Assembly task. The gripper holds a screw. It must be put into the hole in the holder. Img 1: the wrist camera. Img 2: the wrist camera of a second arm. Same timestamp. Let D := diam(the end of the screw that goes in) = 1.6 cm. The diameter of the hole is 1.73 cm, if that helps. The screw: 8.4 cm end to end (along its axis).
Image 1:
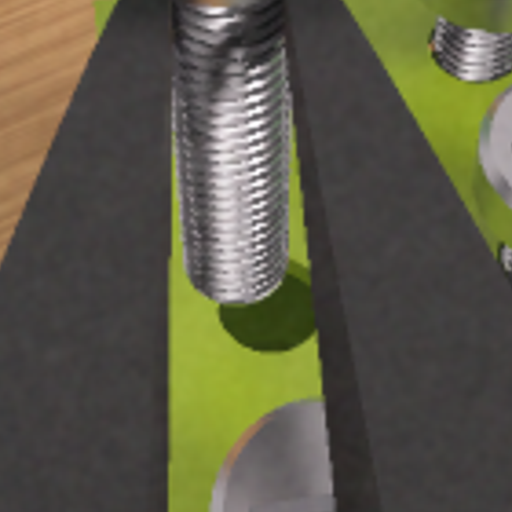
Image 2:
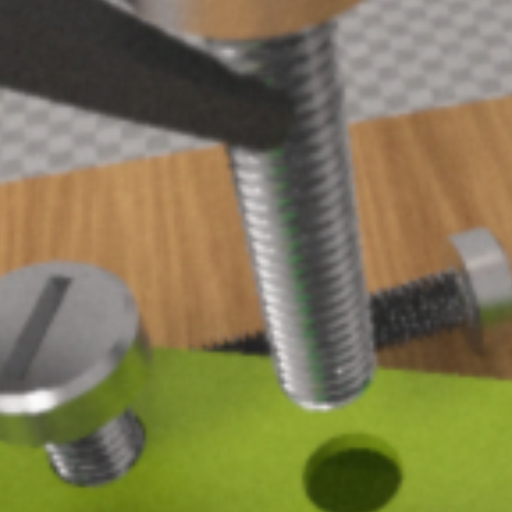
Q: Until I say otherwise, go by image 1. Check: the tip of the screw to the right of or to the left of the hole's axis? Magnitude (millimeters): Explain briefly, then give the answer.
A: Tip at (236, 260), hole at (270, 302)
Gap along the axis ≈ 19.9 mm
Pushed straight in, it lands at (236, 327)
Its miss has a component of 33.6 px to the left
Scale that way ≈ 6.28 px/mm
Offset = 33.6 / 6.28 = 5.4 mm
=> left, 5.4 mm

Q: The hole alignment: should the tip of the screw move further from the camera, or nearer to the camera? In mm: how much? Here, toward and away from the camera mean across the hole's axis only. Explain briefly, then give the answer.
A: Image 1: tip at (236, 260), hole at (270, 302)
Image 2: tip at (326, 373), hole at (352, 474)
Let g be the gap along the axis, d the offset away from image 1's camera, and s the offset to the right in image 1
s ≈ -5.3 mm
In image 1 it looks 5.9 mm out along the axis: 0.49 g + 0.87 d + 0.02 s = 5.9
In image 2 it looks 16.6 mm out along the axis: 0.55 g - 0.42 d - 0.73 s = 16.6
Solving: g = 19.9 mm, d = -4.3 mm
=> further, 4.3 mm

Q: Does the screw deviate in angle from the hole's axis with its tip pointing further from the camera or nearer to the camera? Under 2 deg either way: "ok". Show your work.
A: If it were straight, the screw would be seen about 31° from end-on
It's seen about 32° from end-on
Its top leans 32 - 31 = 1° further from the camera, so its tip points nearer to the camera
=> ok
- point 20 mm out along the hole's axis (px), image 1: (272, 234)
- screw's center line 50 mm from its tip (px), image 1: (228, 40)
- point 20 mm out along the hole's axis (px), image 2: (339, 405)
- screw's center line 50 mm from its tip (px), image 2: (285, 126)
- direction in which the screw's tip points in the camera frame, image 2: [0.04, 0.64, 0.76]
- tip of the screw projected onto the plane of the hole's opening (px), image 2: (340, 443)
